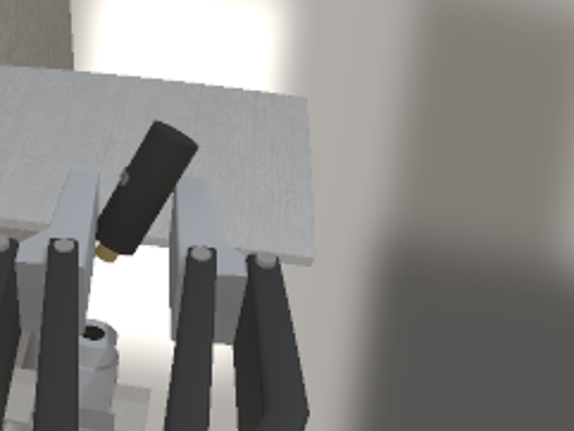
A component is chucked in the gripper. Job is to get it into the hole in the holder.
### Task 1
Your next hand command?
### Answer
Swing the component's rear end 19 degrees to the left, pivoting on its tip. Shift the component 21.0 mm toward the viewer. Then push it straight in.
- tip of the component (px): (104, 256)
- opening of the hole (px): (92, 332)
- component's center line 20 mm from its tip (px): (138, 199)
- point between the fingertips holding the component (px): (135, 207)
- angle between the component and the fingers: 103 degrees
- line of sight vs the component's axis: 68 degrees
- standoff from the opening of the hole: 12.7 mm
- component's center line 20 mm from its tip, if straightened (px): (115, 192)
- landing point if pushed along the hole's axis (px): (97, 294)
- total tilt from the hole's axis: 19 degrees
